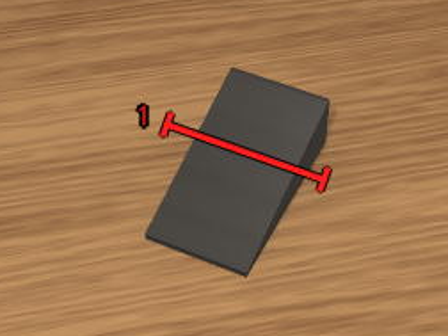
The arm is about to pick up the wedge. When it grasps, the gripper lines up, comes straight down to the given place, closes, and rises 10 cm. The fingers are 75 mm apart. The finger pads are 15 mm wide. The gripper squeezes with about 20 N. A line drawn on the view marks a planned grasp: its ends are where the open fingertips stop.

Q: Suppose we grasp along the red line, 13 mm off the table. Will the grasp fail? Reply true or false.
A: false
